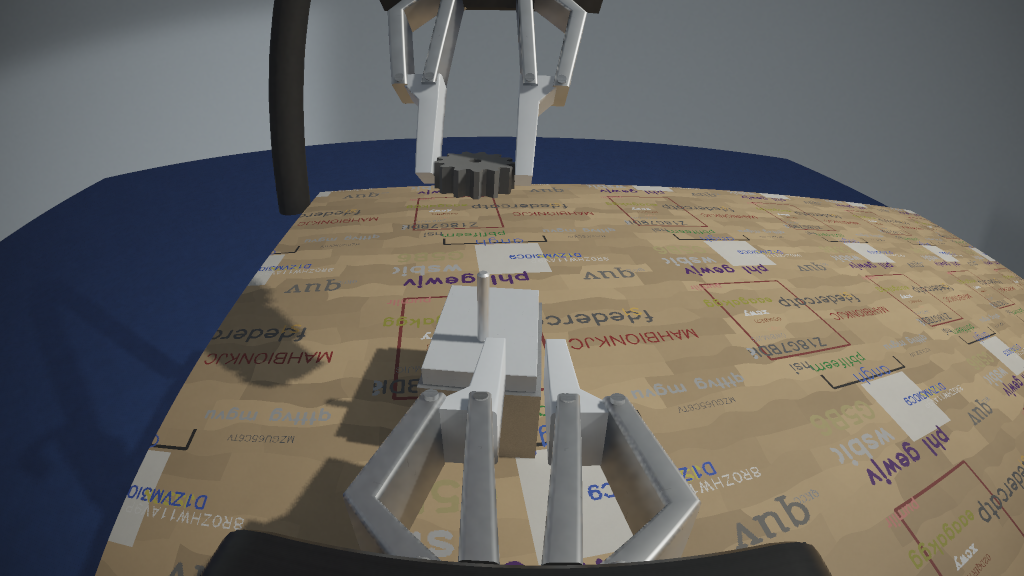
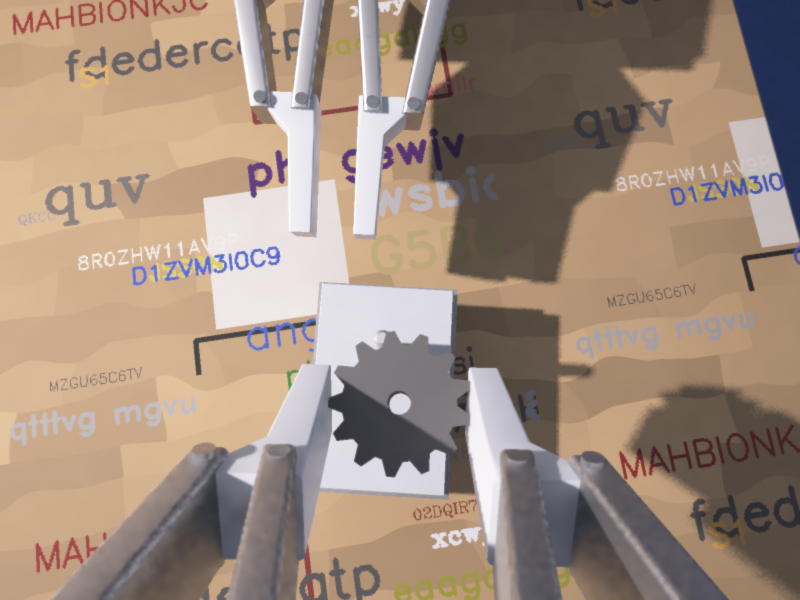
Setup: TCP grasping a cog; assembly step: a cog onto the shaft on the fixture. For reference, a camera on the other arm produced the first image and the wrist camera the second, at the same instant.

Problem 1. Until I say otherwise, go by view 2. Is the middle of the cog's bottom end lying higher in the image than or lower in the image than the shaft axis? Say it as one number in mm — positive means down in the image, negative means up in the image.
+23.2
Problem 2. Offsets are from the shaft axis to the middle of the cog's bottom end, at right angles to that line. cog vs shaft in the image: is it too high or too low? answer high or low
low
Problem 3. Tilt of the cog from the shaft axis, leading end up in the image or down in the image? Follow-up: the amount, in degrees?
down, 1°
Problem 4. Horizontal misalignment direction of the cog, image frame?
right
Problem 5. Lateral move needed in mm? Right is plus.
-6.0 mm
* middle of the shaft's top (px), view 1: (483, 272)
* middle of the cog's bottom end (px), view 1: (474, 186)
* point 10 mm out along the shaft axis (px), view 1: (483, 252)
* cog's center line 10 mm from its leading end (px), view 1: (475, 166)
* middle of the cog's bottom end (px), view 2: (400, 404)
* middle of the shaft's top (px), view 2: (382, 337)
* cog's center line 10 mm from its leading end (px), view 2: (399, 402)
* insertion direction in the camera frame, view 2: [0.00, 0.19, 0.98]
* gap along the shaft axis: 34.4 mm
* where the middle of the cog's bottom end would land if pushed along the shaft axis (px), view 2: (400, 406)
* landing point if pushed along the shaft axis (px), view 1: (474, 251)
